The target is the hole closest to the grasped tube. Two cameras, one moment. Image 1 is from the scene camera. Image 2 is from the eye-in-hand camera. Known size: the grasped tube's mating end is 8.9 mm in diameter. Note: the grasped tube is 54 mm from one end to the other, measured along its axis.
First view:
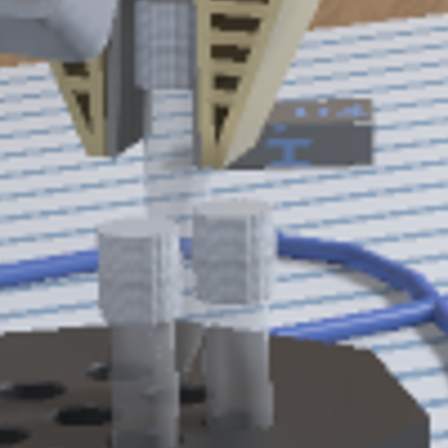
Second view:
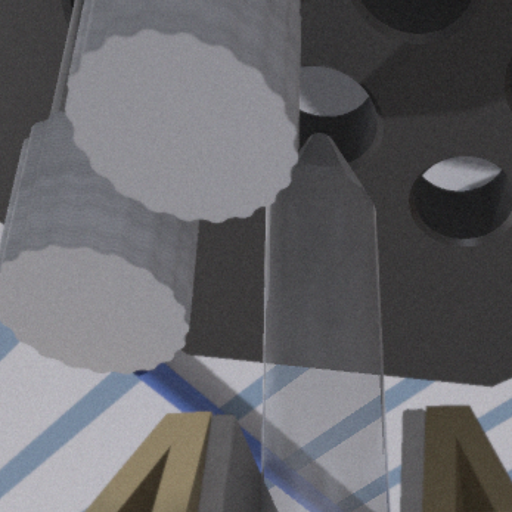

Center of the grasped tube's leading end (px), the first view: (177, 377)
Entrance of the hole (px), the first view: (177, 394)
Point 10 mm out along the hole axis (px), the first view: (175, 326)
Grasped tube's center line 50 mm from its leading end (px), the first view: (175, 25)
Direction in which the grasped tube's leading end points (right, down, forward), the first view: [0.03, 0.97, 0.24]
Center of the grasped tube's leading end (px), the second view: (320, 143)
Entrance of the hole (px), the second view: (320, 123)
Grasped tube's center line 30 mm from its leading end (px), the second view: (325, 441)
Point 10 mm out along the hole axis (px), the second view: (320, 202)
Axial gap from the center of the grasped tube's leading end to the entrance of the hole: 2.5 mm
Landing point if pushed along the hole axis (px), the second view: (320, 124)
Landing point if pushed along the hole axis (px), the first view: (178, 394)
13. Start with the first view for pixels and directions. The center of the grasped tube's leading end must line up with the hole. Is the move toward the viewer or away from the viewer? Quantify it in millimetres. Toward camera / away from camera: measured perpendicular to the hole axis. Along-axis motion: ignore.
Toward, 0.1 mm
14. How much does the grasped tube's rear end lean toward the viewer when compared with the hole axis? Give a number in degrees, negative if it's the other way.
-4.1
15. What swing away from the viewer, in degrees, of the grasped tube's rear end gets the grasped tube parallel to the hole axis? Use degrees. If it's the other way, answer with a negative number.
-4.1
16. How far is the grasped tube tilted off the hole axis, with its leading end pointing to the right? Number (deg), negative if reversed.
-1.4
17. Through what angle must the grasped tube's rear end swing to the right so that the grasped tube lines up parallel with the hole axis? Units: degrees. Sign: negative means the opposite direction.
-1.4
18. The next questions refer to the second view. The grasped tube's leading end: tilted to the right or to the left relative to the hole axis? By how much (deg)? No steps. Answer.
Left, 0.9 deg
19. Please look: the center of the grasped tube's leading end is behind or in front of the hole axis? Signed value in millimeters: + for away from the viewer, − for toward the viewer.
0.2
